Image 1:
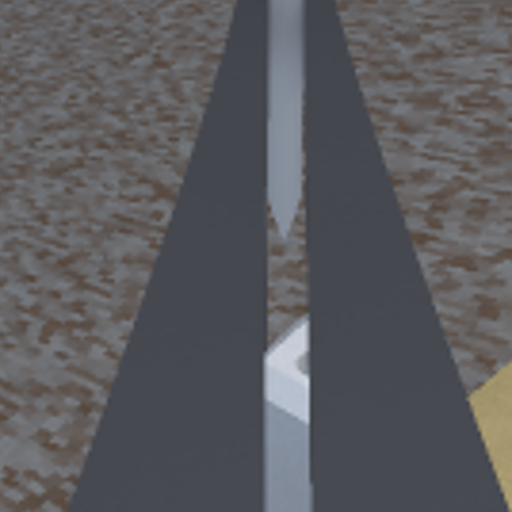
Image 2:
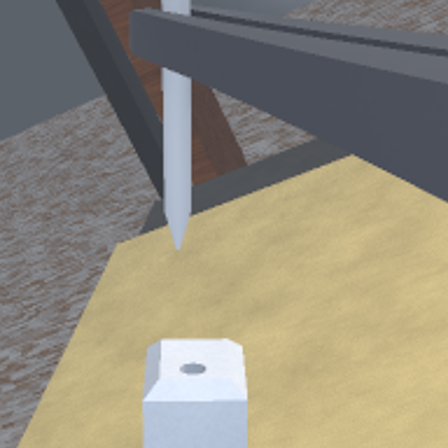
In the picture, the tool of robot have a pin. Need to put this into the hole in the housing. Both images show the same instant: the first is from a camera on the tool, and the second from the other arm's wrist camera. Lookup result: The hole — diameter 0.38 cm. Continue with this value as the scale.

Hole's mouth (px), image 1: [312, 363]
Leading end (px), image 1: [283, 236]
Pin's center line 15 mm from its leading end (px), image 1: [284, 119]
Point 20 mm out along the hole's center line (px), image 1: [313, 220]
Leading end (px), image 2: [178, 249]
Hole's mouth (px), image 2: [192, 368]
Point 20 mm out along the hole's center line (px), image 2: [191, 233]
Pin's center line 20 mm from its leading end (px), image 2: [176, 94]
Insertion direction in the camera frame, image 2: [0.00, 0.88, 0.47]
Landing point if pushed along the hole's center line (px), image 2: [179, 377]
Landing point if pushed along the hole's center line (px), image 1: [284, 370]
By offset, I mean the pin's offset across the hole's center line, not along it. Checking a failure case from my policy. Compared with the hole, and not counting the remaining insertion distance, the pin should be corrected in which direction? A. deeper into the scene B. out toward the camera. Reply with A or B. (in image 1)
A
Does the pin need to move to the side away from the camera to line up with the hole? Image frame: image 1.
Yes
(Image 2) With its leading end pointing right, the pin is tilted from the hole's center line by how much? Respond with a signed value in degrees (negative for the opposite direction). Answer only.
0
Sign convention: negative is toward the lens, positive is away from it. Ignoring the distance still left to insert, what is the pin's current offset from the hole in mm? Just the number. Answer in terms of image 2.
-2.7
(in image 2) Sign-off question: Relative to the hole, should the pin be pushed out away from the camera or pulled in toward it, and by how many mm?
Out away from the camera, 2.7 mm
